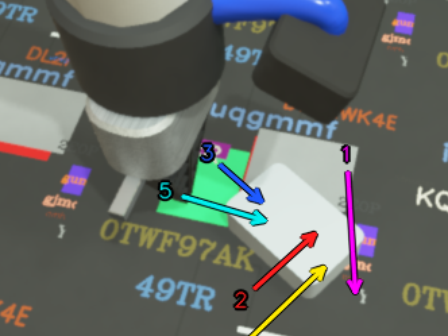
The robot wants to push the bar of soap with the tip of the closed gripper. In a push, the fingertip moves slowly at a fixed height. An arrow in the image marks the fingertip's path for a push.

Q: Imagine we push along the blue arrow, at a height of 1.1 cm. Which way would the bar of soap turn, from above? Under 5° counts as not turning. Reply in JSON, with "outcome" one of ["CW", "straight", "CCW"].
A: {"outcome": "straight"}
